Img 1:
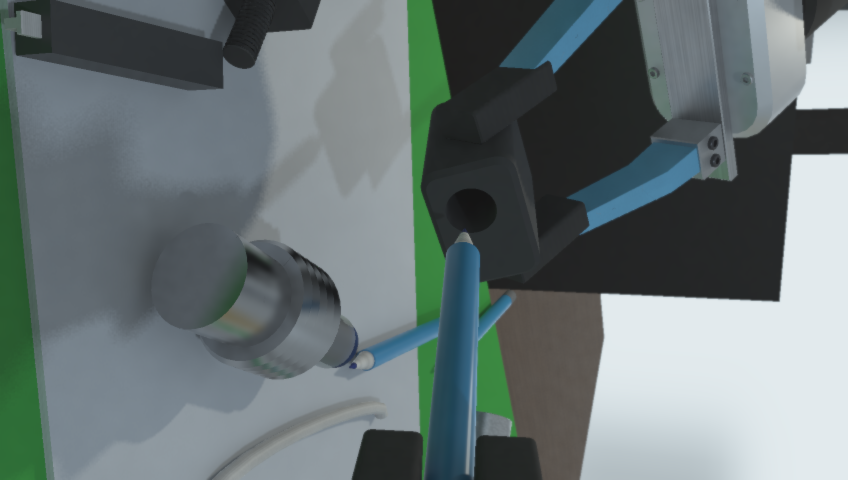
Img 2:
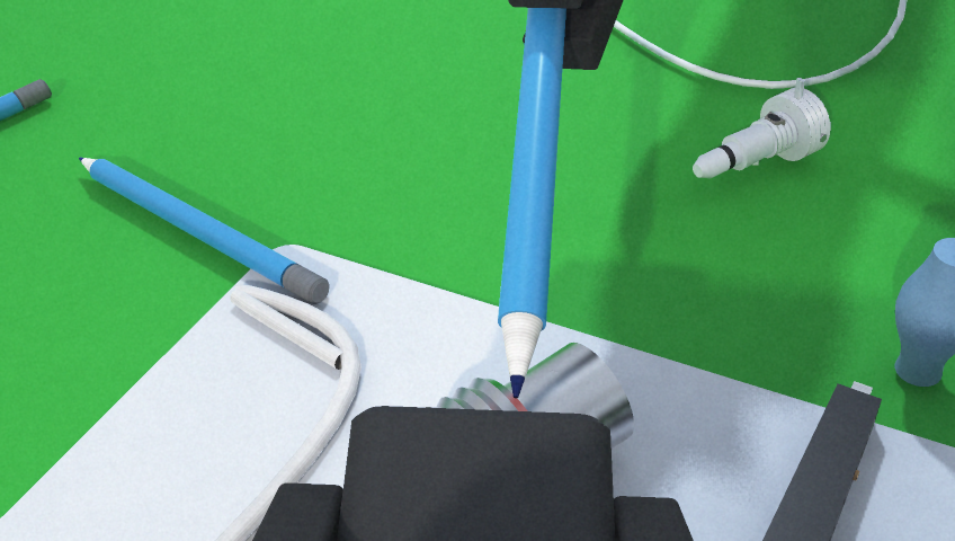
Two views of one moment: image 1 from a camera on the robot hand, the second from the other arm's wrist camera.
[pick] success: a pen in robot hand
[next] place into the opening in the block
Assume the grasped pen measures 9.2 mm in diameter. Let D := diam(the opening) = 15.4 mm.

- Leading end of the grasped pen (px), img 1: (464, 230)
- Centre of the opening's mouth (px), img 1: (471, 210)
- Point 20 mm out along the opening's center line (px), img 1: (470, 247)
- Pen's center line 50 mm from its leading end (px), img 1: (458, 331)
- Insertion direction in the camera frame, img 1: [0.07, -0.53, 0.84]
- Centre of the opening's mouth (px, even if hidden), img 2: (516, 445)
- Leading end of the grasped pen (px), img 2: (515, 397)
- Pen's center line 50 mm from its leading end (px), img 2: (533, 178)
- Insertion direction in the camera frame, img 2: [-0.04, 0.84, -0.54]
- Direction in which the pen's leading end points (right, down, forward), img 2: [-0.10, 0.84, -0.54]
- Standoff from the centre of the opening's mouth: 9.9 mm
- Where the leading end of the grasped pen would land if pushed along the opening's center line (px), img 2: (515, 449)
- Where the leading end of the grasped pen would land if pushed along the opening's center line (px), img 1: (465, 212)

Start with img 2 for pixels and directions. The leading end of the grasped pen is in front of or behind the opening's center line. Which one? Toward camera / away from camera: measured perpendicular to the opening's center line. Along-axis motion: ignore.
Behind

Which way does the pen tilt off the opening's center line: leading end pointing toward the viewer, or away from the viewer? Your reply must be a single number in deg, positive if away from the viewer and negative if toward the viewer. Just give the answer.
0

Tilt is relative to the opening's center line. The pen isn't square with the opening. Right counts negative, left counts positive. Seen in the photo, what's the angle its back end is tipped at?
-3°

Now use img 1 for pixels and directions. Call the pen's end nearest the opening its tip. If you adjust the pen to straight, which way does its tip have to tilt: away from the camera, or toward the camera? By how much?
Toward the camera, 3 degrees

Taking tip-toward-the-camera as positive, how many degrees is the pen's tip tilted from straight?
-3 degrees

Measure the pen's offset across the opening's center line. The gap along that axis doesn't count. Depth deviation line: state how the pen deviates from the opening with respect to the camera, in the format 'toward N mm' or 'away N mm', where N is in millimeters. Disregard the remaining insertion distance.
away 0.7 mm

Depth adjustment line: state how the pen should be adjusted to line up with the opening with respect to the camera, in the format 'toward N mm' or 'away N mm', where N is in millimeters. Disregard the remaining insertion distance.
toward 0.7 mm
